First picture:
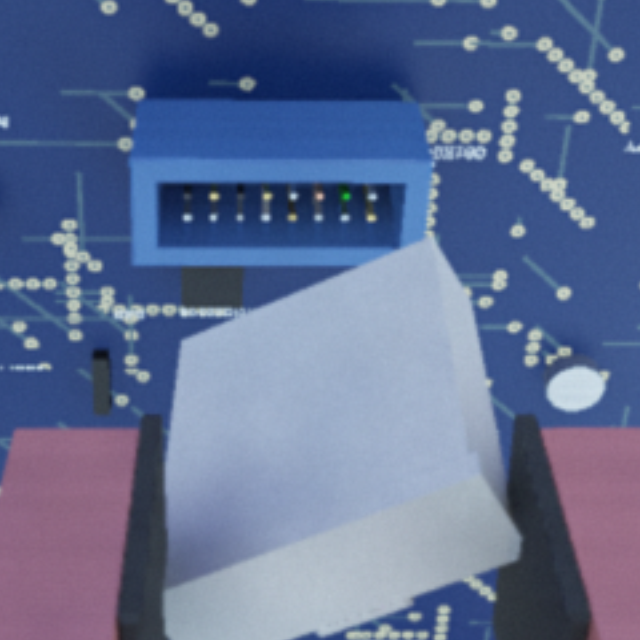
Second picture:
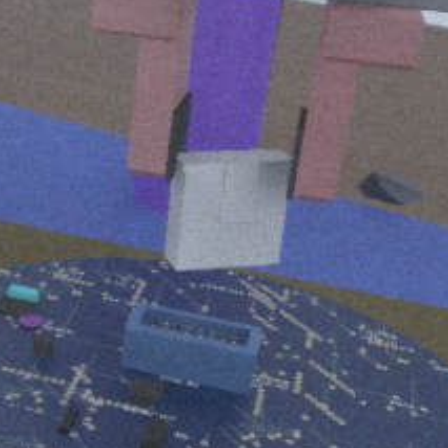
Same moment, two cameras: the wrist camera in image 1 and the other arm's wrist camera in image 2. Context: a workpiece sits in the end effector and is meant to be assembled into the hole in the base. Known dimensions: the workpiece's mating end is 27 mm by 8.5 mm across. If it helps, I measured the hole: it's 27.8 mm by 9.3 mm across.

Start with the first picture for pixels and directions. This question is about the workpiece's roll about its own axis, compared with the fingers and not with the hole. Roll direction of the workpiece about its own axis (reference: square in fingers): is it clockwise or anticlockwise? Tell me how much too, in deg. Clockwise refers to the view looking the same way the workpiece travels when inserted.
Anticlockwise, 29 deg
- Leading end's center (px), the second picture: (221, 261)

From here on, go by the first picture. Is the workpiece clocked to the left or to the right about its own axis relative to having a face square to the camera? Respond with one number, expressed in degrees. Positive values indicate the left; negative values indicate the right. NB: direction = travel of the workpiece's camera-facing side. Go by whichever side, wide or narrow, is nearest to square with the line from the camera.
26

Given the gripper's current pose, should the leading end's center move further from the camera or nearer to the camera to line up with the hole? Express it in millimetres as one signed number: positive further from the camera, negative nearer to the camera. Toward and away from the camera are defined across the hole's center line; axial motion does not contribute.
2
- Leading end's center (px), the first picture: (324, 318)
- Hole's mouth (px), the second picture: (195, 326)

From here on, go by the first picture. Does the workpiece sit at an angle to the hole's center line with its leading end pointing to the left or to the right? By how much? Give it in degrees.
Right, 3 deg

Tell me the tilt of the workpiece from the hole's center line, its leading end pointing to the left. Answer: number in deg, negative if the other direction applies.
-3

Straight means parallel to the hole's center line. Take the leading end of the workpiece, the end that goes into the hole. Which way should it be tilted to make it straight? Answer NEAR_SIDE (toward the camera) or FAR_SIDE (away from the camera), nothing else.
NEAR_SIDE
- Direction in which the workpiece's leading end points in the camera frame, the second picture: [-0.05, 0.92, 0.39]
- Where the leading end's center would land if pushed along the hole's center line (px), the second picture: (210, 325)

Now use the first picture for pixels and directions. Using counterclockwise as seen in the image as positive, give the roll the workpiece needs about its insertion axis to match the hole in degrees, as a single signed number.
-30

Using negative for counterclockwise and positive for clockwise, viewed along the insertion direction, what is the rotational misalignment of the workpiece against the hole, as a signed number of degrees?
-30°
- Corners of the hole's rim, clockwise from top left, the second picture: (146, 307), (251, 329), (247, 346), (138, 323)

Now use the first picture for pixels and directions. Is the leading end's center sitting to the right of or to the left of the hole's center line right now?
Right
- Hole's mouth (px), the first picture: (280, 215)
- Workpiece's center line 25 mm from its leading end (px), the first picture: (331, 549)
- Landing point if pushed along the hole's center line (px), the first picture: (312, 197)
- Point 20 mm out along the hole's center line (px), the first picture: (287, 350)
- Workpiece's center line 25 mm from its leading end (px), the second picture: (232, 166)
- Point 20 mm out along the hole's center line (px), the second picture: (206, 256)

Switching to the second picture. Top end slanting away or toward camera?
away

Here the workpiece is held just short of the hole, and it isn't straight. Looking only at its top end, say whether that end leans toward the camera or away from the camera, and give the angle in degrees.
Away from the camera, 2°

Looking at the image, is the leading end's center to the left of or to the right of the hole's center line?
Right
